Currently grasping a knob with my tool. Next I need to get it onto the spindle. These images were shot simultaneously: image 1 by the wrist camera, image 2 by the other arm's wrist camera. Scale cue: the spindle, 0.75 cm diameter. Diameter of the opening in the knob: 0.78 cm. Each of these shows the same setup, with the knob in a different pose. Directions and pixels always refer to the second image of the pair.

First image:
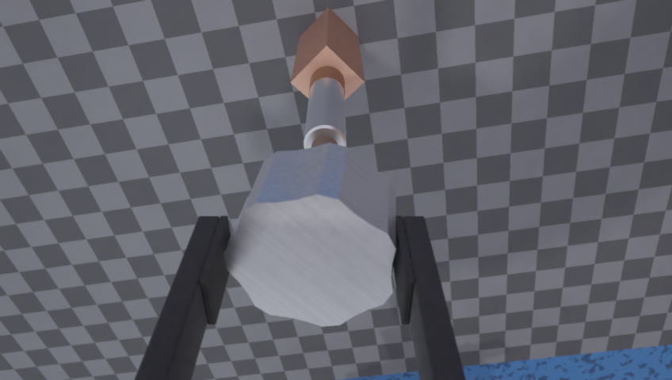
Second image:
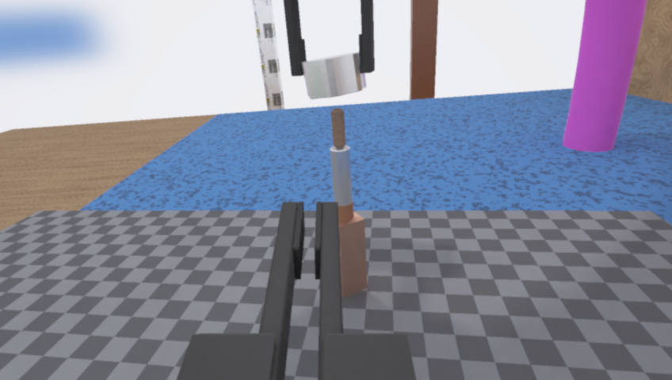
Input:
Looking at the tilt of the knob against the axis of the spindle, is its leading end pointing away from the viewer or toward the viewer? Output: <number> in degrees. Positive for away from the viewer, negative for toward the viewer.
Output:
-1
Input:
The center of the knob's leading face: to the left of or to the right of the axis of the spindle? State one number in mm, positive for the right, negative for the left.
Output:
0.4
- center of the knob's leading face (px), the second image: x=336, y=92
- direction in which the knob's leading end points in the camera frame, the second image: [0.17, 0.92, 0.36]

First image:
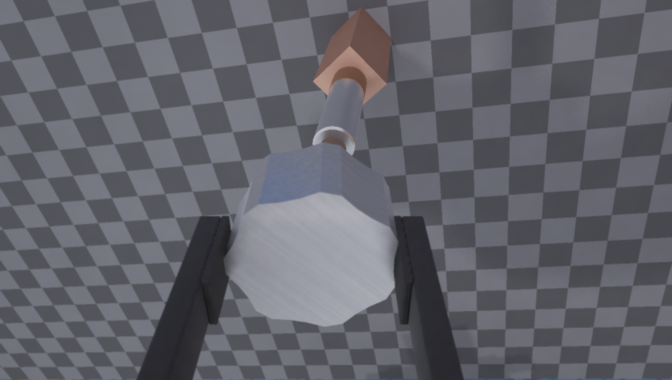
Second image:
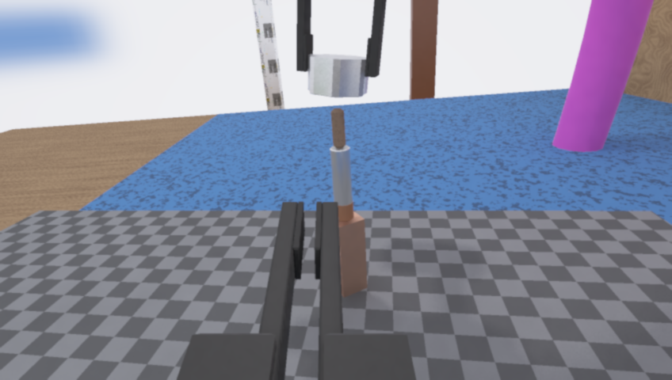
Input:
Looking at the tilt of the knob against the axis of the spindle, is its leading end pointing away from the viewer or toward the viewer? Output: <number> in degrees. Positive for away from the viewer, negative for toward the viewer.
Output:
1
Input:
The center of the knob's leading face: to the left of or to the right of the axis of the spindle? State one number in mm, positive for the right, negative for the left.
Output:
0.5
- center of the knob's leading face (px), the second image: x=337, y=92
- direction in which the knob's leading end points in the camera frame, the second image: [-0.04, 0.91, 0.40]

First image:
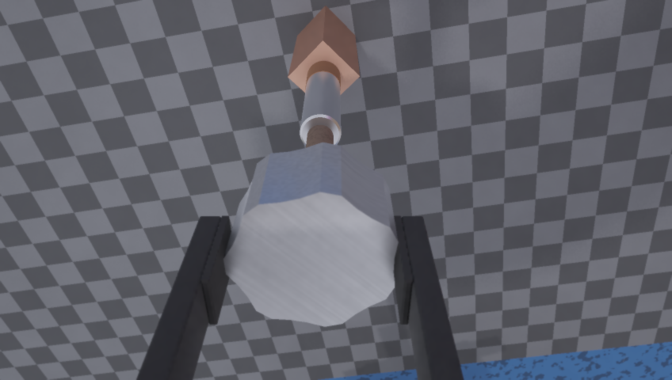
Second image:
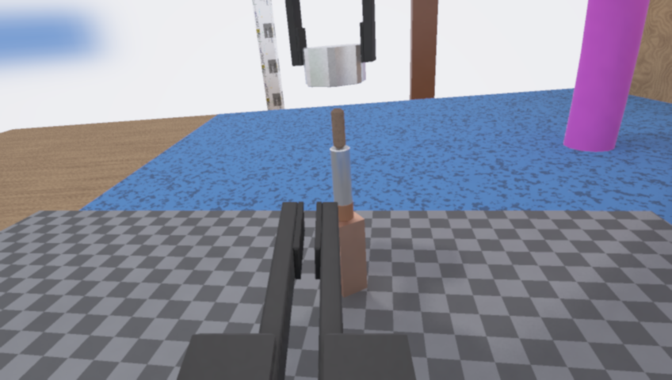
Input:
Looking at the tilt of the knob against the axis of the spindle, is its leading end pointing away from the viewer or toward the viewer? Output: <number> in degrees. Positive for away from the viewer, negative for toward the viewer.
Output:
0
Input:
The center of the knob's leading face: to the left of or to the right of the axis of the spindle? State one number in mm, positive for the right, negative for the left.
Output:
0.0
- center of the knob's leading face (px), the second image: x=335, y=82
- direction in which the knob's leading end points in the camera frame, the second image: [0.08, 0.92, 0.39]

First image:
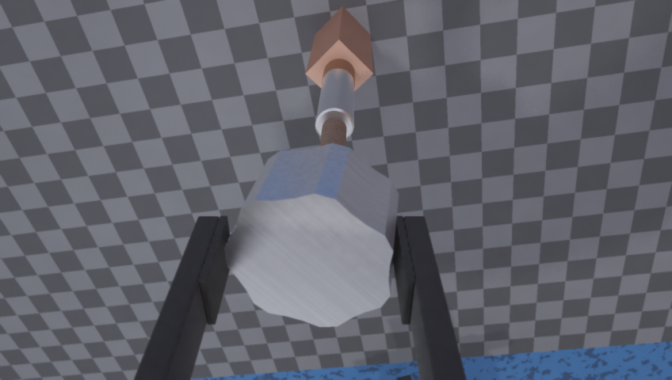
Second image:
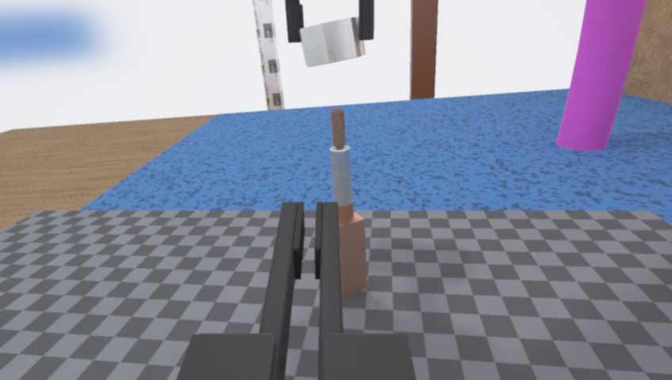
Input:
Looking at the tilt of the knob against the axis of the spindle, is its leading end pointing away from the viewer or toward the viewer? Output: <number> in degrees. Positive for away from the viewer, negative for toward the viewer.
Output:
-2
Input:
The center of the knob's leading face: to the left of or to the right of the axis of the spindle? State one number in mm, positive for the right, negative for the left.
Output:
0.8
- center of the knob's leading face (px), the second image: x=335, y=60
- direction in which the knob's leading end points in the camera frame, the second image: [0.19, 0.92, 0.35]

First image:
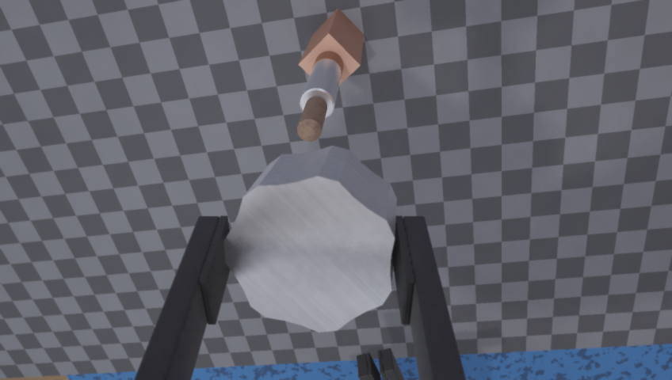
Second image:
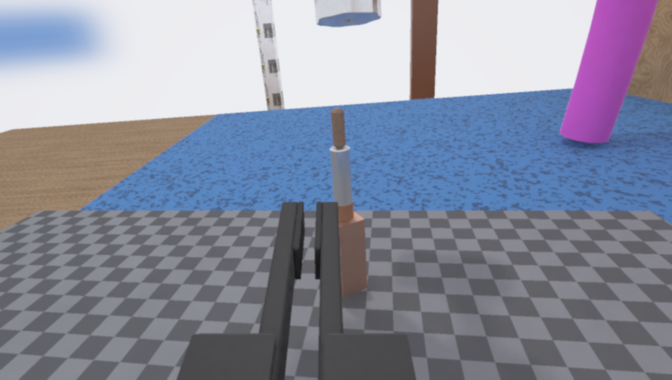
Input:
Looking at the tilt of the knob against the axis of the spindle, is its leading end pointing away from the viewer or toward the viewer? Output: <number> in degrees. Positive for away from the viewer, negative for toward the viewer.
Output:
-9
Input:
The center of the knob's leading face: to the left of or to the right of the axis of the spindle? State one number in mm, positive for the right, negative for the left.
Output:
8.7
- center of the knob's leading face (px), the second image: x=348, y=20
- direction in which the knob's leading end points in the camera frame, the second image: [0.08, 0.97, 0.23]

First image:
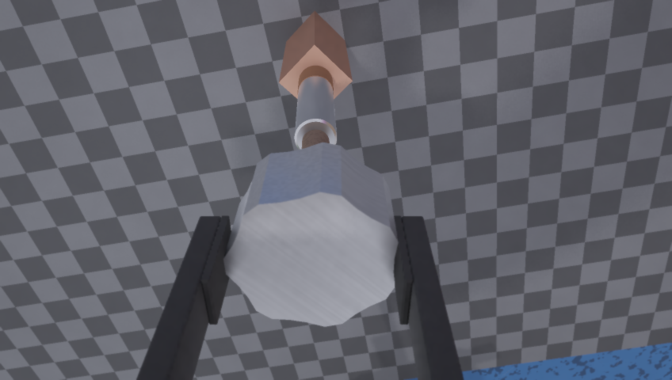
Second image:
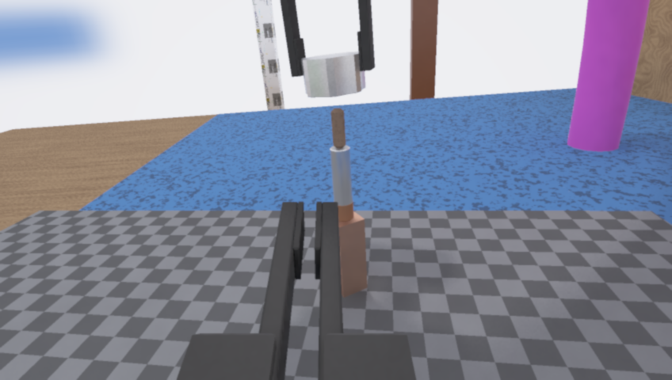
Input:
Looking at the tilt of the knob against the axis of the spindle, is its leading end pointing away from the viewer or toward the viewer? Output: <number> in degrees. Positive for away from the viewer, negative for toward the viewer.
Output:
0
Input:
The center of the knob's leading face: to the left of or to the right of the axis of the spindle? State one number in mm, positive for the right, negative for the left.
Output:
-0.4
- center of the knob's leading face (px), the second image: x=335, y=91
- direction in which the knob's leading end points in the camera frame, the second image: [0.12, 0.91, 0.39]
